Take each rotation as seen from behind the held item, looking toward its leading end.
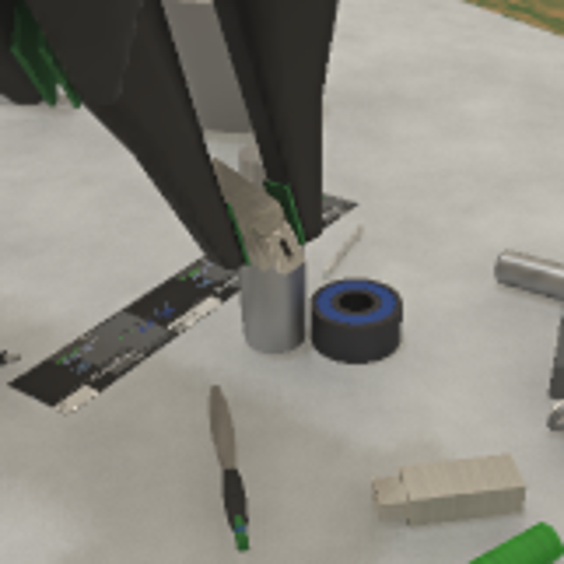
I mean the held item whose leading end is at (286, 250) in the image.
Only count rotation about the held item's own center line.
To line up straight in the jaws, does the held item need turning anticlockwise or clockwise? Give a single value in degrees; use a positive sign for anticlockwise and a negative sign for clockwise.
13
